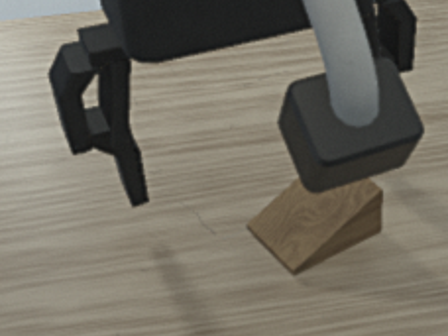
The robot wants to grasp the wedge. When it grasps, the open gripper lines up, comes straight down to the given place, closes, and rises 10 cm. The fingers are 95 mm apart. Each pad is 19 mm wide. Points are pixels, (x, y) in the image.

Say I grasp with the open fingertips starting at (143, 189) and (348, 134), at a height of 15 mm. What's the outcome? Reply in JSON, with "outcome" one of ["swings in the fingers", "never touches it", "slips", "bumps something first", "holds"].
{"outcome": "never touches it"}
